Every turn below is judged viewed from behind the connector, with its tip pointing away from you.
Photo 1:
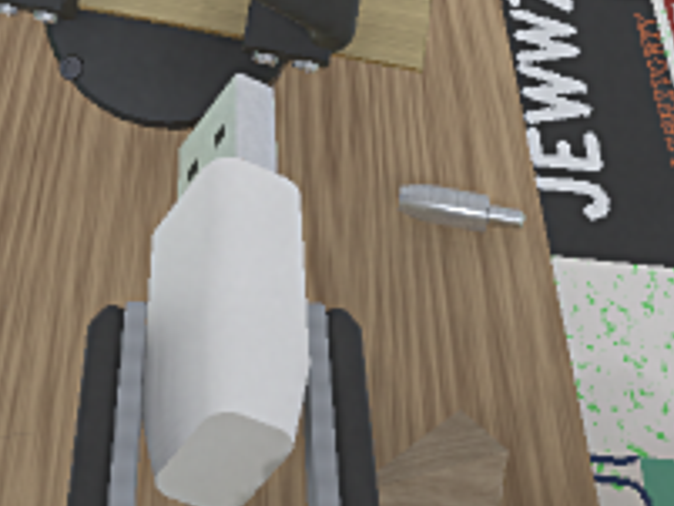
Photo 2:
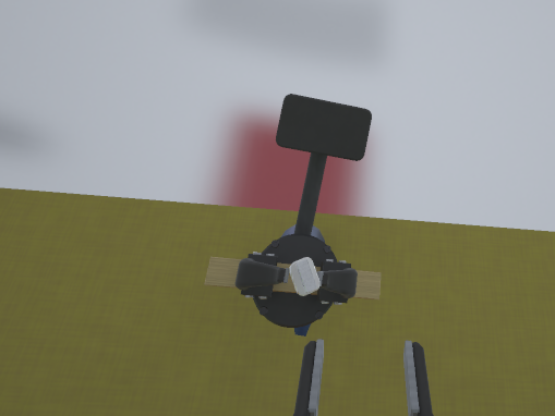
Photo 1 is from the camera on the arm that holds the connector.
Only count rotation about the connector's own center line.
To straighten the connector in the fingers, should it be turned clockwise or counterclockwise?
counterclockwise
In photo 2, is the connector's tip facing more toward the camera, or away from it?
toward
